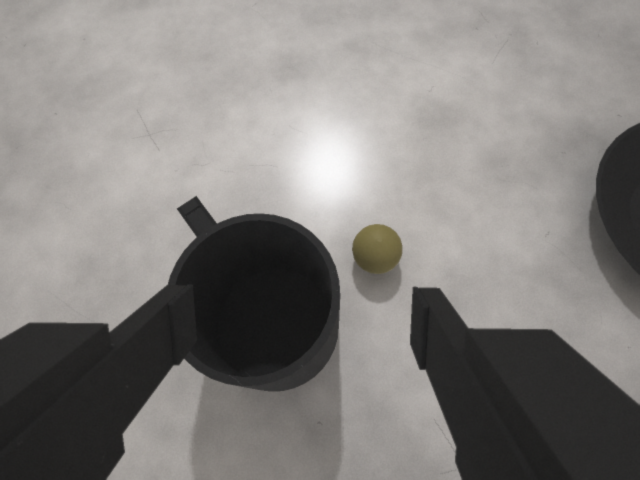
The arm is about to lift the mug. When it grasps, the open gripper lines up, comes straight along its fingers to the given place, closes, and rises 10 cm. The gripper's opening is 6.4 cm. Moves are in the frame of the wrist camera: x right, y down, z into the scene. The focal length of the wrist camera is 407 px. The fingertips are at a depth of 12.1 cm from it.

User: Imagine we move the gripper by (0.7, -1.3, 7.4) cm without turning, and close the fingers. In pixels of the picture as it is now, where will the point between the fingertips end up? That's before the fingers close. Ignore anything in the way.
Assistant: (323, 259)

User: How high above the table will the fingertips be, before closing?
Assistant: 6.6 cm

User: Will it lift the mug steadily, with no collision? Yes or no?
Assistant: Yes
